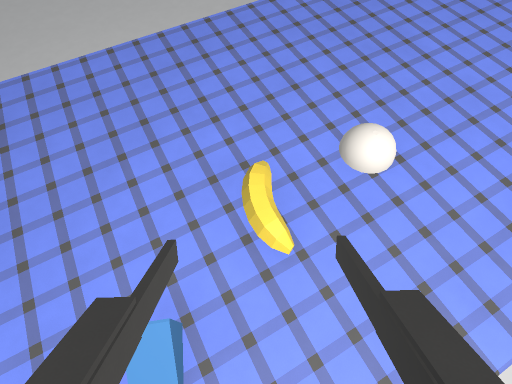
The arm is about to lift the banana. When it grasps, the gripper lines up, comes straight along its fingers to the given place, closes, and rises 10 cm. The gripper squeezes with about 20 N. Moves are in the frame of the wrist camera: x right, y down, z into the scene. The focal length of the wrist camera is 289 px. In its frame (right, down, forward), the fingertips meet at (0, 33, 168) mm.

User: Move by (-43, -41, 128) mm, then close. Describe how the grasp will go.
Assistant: A finger hits the banana on the way in.

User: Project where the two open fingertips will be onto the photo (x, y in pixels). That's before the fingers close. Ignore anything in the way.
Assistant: (170, 184) and (259, 182)
